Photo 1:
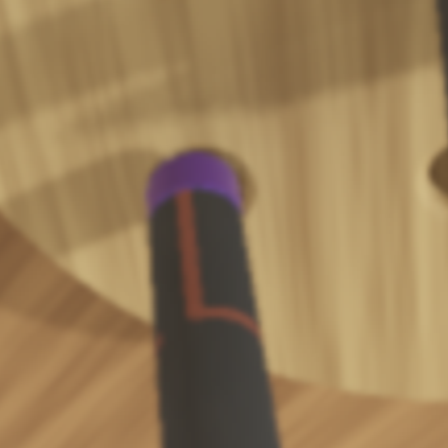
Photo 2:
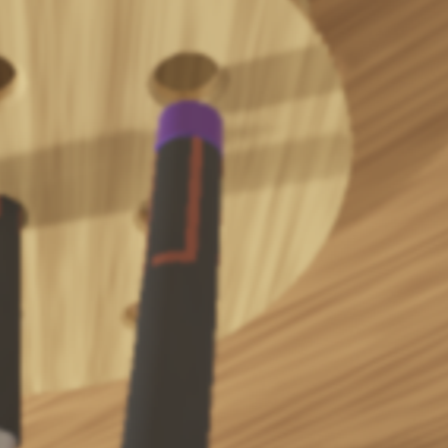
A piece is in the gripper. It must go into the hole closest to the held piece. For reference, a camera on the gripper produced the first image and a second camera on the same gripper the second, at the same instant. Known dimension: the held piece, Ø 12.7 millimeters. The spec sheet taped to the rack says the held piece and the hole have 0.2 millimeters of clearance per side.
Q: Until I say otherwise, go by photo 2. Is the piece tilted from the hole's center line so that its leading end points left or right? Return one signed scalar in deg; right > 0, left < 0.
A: +9

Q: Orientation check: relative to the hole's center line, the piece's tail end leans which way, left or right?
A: left
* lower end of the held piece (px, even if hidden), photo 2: x=191, y=121
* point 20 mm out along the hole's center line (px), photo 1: x=184, y=267

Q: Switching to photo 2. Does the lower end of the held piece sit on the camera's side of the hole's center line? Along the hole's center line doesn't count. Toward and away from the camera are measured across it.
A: no

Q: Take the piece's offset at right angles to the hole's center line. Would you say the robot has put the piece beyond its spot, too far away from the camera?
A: Yes
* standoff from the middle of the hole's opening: 6 mm
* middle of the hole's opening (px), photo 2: x=188, y=82
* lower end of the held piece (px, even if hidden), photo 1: x=191, y=187
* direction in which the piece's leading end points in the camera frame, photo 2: [0.17, -0.80, 0.57]
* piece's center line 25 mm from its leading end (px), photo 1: x=202, y=287
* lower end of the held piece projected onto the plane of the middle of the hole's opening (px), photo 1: x=196, y=164
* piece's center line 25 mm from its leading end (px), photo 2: x=184, y=218
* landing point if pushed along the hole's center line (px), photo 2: x=186, y=99
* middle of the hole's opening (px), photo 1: x=201, y=190

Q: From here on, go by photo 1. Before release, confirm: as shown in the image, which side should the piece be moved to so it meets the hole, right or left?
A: Right

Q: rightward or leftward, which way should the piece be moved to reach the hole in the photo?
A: rightward
